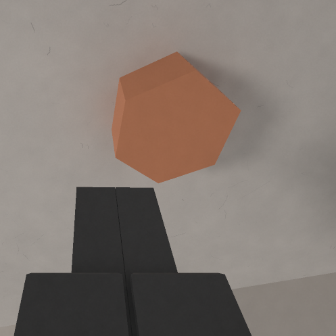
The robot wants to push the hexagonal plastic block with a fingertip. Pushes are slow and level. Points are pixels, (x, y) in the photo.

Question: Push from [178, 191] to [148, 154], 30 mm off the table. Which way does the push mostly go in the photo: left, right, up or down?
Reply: up

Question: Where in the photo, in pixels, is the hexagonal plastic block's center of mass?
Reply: [167, 121]

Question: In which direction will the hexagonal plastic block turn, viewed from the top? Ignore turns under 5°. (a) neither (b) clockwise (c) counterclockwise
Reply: b
